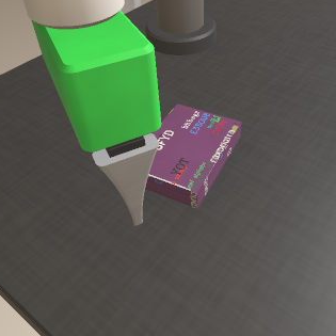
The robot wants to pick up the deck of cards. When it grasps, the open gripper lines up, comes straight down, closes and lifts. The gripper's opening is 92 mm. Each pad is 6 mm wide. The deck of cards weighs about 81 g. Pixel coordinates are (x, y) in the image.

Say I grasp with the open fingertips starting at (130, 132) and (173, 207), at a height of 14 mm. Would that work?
No
